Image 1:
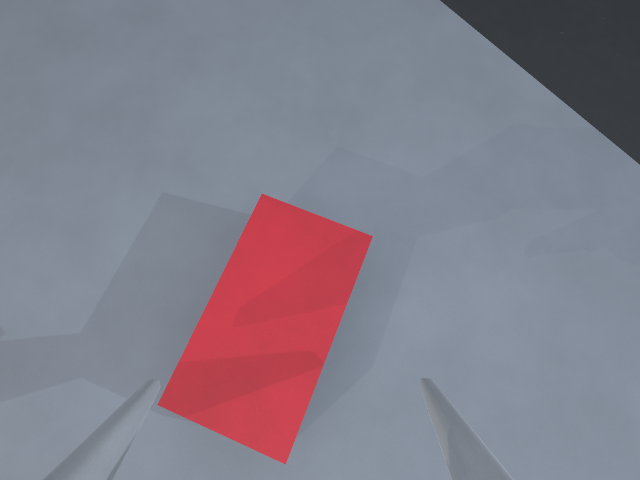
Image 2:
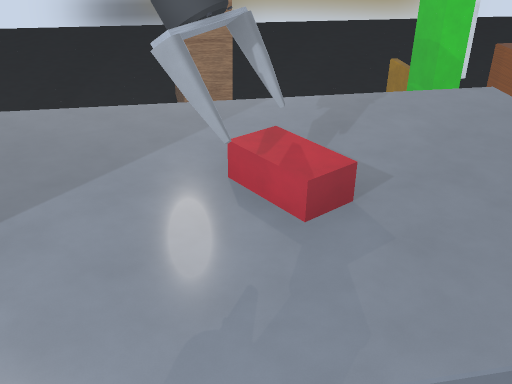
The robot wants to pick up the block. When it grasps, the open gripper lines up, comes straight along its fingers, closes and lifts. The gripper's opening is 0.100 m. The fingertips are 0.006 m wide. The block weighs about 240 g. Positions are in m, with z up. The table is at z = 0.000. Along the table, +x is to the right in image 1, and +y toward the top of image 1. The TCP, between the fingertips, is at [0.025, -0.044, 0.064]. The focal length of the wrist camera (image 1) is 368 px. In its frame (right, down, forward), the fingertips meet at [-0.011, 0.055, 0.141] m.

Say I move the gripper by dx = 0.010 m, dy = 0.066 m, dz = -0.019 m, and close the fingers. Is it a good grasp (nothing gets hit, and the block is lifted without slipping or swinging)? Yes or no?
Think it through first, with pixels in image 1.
Open fingertips: [213, 235] and [418, 235]
Their height above the table: 0.045 m
Way in: clear.
Between the pads: nothing. They close 0.005 m short of it.
Answer: No

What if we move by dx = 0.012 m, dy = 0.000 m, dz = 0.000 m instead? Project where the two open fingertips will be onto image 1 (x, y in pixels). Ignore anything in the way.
[191, 383] and [451, 382]

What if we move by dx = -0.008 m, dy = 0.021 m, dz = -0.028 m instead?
[173, 331] and [384, 331]

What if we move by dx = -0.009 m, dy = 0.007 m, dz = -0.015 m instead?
[155, 362] and [388, 362]

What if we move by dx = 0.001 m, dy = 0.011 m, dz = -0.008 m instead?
[174, 354] and [416, 353]

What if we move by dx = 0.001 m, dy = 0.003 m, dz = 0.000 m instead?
[164, 374] and [423, 373]

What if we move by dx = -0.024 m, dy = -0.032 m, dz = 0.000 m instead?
[81, 479] and [360, 478]
